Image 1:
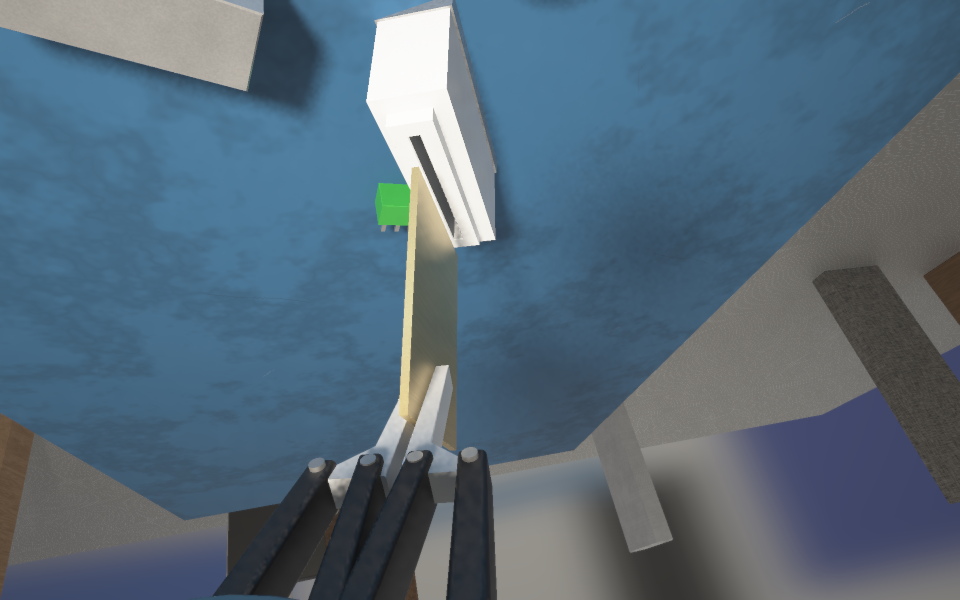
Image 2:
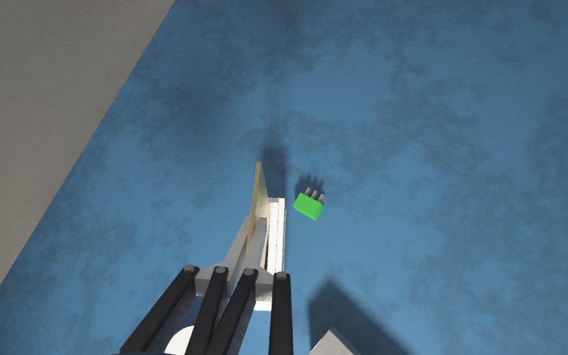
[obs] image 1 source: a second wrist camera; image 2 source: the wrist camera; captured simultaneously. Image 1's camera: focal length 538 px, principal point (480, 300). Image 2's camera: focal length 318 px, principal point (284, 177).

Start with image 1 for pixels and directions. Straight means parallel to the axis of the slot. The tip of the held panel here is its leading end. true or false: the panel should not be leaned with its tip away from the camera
false

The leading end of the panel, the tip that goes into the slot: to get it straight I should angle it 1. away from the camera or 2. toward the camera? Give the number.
1

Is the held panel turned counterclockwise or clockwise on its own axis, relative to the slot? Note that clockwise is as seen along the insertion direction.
Clockwise

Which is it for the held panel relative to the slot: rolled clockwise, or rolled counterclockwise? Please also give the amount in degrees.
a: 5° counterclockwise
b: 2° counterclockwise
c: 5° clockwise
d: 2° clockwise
d

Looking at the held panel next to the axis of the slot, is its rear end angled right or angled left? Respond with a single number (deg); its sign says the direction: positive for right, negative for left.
1

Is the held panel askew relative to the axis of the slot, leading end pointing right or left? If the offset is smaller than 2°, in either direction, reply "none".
none
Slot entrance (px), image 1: (439, 194)
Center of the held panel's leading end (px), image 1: (437, 217)
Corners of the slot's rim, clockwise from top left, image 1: (408, 137), (419, 136), (462, 238), (454, 239)
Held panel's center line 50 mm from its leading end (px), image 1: (434, 325)
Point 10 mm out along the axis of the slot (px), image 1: (438, 213)
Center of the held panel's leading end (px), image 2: (264, 247)
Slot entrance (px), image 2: (265, 249)
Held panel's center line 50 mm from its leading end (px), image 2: (259, 233)
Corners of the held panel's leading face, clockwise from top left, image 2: (266, 208), (270, 208), (261, 291), (258, 291)
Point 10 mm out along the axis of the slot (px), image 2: (264, 247)
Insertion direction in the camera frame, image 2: [0.02, 0.35, 0.94]
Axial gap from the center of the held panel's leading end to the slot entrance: 13 mm
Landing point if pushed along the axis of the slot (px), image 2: (265, 249)
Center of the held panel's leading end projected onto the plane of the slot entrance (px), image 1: (438, 194)
